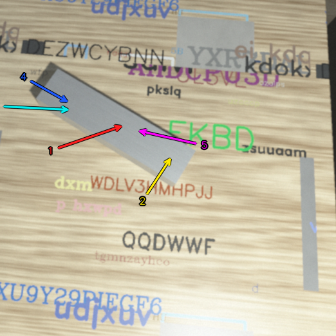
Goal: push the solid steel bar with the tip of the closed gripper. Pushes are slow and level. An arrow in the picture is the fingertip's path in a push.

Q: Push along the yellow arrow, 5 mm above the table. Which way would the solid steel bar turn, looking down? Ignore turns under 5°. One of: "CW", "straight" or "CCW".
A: CCW
